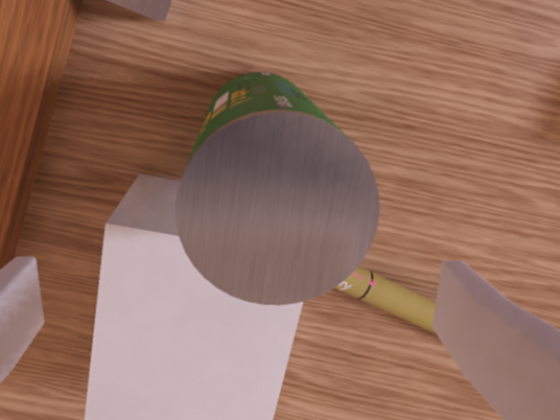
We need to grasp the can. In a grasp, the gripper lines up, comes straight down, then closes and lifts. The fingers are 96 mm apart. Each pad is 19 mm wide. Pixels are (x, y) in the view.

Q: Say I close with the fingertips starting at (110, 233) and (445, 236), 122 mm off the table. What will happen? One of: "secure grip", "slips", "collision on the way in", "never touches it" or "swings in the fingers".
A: secure grip
